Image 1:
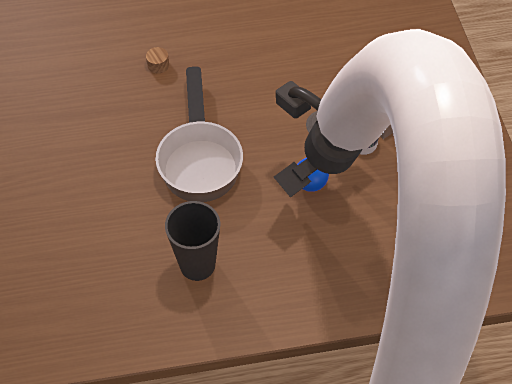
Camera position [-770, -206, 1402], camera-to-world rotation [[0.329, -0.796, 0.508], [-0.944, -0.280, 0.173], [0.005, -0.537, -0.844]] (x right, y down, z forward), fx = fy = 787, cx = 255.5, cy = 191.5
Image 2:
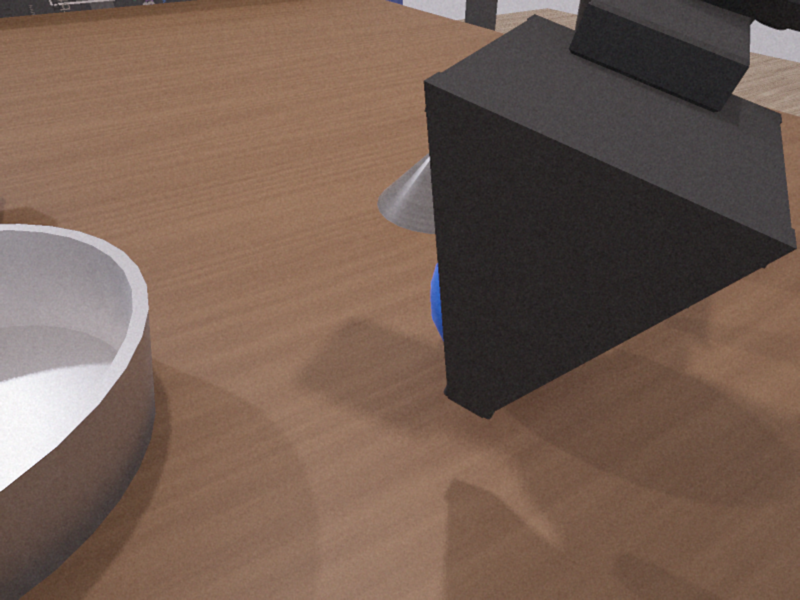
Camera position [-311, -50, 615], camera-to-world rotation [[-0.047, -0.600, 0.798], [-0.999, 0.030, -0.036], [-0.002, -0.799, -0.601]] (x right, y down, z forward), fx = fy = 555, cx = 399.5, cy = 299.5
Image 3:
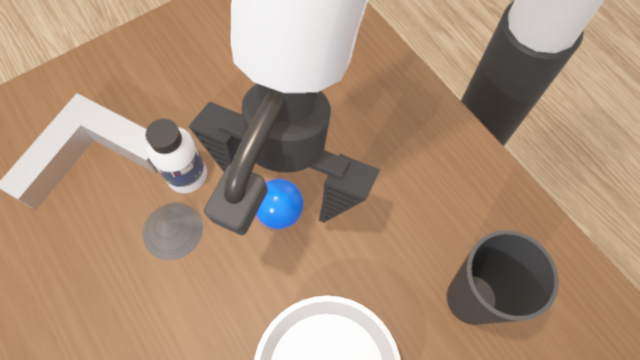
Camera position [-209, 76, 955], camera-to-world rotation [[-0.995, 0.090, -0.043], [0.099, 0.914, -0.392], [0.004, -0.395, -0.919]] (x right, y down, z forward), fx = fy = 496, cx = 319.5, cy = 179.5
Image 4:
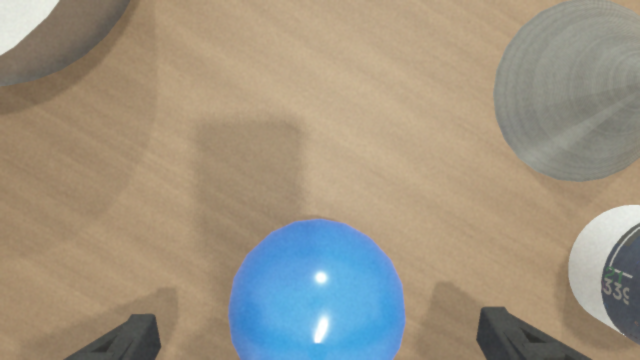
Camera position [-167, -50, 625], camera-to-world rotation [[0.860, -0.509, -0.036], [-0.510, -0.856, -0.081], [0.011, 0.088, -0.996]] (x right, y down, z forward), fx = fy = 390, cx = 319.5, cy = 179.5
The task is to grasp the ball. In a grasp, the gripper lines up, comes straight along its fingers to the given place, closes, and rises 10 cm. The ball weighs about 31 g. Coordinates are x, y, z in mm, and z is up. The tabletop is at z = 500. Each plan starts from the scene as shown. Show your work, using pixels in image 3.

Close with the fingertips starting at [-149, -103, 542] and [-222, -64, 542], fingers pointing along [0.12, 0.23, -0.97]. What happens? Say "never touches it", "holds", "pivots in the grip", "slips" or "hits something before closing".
Open fingertips: [231, 184] and [316, 217]
Their height above the table: 42 mm
Way in: clear.
The fingers overlap it by 5 mm from their tips.
They meet a corner or a slope.
That's too steep for friction to hold.
Answer: slips

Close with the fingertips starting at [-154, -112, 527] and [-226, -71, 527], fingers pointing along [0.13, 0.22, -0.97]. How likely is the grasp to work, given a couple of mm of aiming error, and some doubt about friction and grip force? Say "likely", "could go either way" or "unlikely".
Open fingertips: [239, 181] and [320, 216]
Their height above the table: 27 mm
Way in: clear.
The fingers overlap it by 19 mm from their tips.
Width at the pads: 44 mm
Once gripped, the pads press on it about 10° from head-on.
Weight: about 31 g
Center of mass: [278, 204]
The pads can hold that.
Answer: likely

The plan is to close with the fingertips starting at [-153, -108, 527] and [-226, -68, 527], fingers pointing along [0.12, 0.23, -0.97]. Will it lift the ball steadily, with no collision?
Open fingertips: [238, 185] and [320, 218]
Their height above the table: 27 mm
Way in: clear.
The fingers overlap it by 19 mm from their tips.
Width at the pads: 44 mm
Once gripped, the pads press on it about 10° from head-on.
Weight: about 31 g
Center of mass: [278, 204]
The pads can hold that.
Answer: Yes.

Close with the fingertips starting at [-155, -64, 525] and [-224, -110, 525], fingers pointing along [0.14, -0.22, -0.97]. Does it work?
Open fingertips: [242, 230] and [313, 177]
Their height above the table: 25 mm
Way in: clear.
The fingers overlap it by 21 mm from their tips.
Width at the pads: 45 mm
Once gripped, the pads press on it about 10° from head-on.
Weight: about 31 g
Center of mass: [278, 204]
The pads can hold that.
Answer: Yes.

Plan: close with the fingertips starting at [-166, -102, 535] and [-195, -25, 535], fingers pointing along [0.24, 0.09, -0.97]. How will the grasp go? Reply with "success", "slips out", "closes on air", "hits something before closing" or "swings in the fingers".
Open fingertips: [251, 186] and [289, 267]
Their height above the table: 35 mm
Way in: clear.
The fingers overlap it by 12 mm from their tips.
They meet a corner or a slope.
That's too steep for friction to hold.
Answer: slips out
